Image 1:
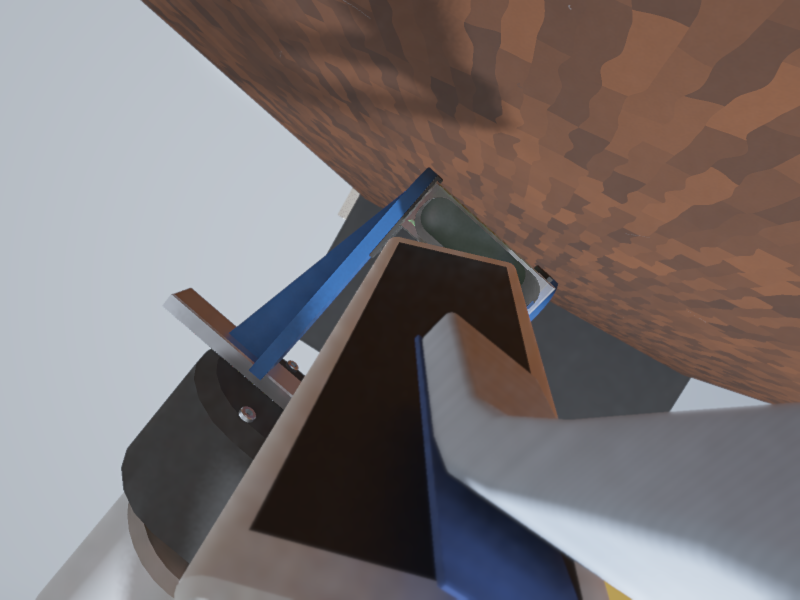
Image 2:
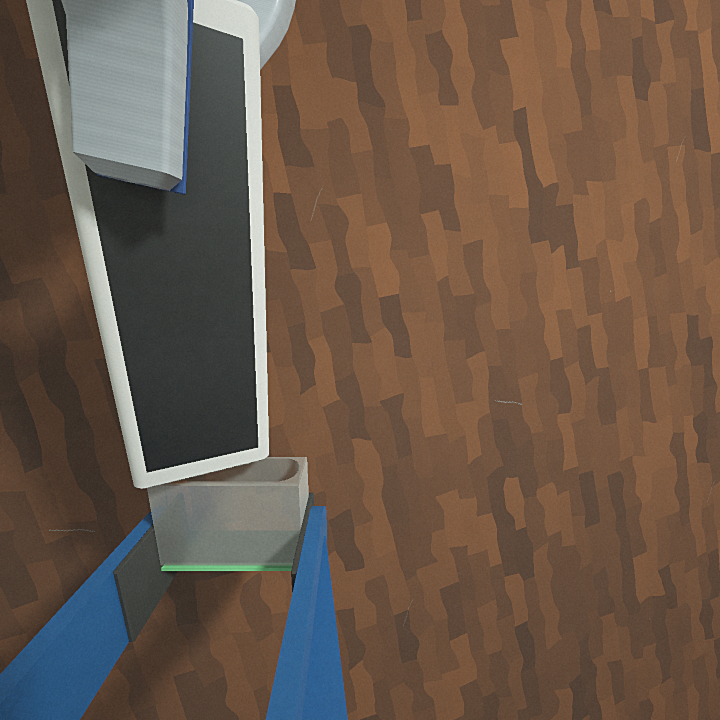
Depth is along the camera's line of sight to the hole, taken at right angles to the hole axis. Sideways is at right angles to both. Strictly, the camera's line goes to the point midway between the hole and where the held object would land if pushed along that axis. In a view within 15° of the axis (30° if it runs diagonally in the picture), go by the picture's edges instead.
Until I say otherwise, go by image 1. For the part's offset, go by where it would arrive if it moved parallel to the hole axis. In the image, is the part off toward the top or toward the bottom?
Bottom

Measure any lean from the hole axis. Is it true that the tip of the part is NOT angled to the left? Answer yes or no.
yes

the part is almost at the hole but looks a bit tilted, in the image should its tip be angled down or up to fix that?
its tip should be angled down.

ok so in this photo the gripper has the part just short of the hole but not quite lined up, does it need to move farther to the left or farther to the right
farther to the right

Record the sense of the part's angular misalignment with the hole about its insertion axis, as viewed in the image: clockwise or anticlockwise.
anticlockwise

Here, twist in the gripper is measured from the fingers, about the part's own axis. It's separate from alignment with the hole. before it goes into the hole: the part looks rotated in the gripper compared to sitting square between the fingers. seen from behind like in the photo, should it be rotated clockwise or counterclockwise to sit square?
clockwise

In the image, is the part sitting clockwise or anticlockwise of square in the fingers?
anticlockwise
